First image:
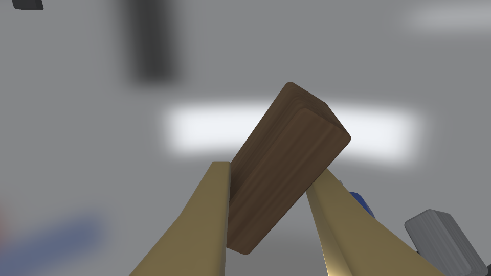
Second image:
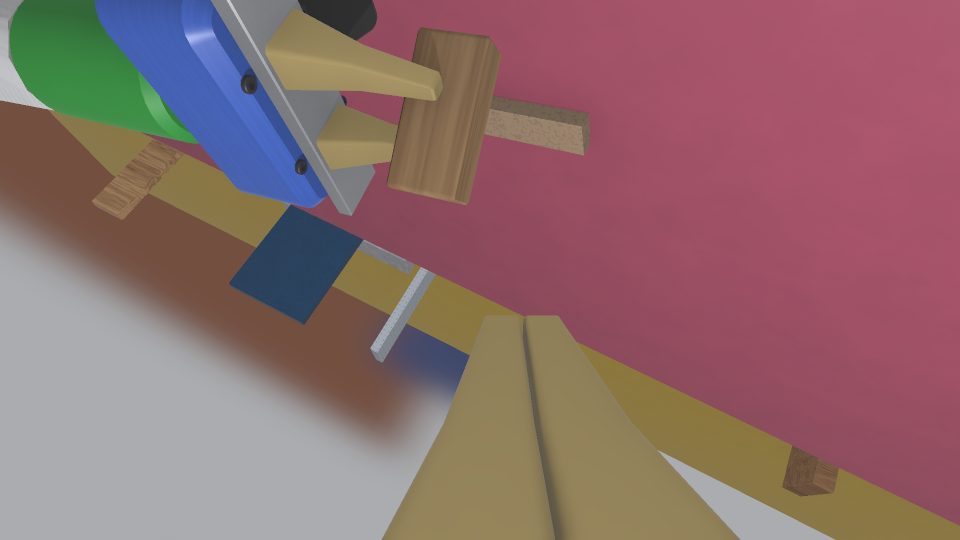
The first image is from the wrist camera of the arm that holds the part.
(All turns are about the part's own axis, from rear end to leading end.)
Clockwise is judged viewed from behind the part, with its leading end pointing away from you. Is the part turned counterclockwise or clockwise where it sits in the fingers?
Clockwise

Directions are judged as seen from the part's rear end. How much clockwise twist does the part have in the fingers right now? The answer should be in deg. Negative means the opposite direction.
31
